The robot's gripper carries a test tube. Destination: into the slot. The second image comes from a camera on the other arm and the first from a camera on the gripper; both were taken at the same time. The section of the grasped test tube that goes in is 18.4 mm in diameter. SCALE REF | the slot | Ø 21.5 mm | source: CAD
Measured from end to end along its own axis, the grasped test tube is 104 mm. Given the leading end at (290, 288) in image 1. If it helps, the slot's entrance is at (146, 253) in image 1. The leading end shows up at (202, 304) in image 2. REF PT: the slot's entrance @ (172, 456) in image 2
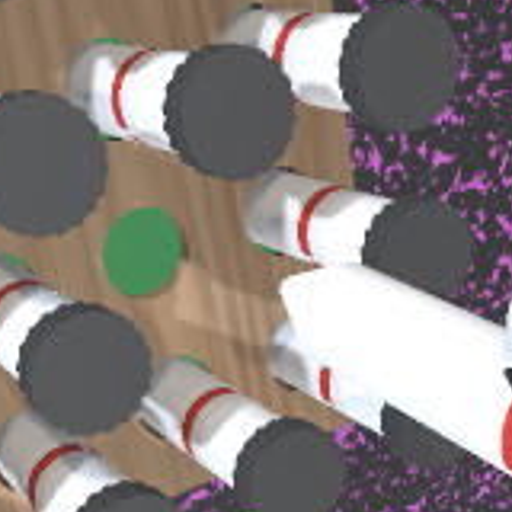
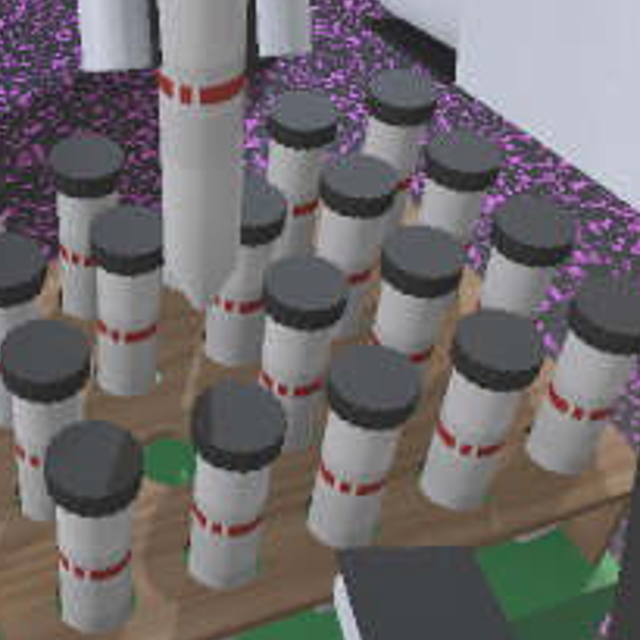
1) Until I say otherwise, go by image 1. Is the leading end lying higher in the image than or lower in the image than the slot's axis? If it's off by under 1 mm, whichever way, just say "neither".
higher

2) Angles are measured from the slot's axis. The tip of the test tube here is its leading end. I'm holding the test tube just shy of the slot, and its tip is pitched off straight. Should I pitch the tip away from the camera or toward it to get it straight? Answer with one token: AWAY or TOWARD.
AWAY

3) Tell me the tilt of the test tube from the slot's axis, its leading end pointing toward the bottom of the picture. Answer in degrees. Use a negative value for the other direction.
-2.4

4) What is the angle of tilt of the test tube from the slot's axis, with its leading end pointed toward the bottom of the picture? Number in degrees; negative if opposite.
-2.4
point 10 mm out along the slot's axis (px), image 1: (165, 262)
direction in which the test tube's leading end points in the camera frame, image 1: [-0.53, -0.38, 0.76]
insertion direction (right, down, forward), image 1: [-0.51, -0.33, 0.80]
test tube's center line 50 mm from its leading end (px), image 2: (201, 147)
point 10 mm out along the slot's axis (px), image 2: (173, 434)
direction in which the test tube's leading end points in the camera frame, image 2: [0.04, 0.69, 0.72]
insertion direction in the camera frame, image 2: [-0.01, 0.72, 0.69]
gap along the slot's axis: 62 mm
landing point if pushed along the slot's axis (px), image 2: (190, 458)
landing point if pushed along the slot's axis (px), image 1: (152, 229)

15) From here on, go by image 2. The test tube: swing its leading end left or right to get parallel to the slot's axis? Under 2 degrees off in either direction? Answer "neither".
left

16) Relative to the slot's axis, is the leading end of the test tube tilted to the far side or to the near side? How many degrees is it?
far side, 2.4 degrees

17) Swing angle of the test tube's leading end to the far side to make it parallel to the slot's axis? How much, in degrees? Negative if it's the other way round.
-2.4
